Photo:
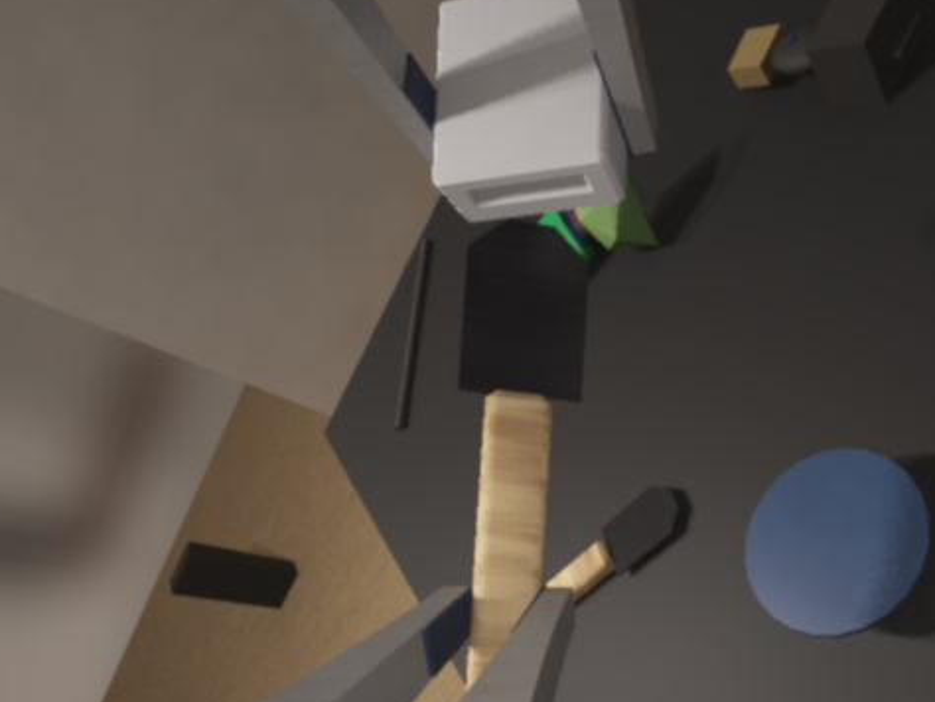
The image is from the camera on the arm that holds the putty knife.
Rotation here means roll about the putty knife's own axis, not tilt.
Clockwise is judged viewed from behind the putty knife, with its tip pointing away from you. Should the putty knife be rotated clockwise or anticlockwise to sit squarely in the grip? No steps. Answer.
Anticlockwise
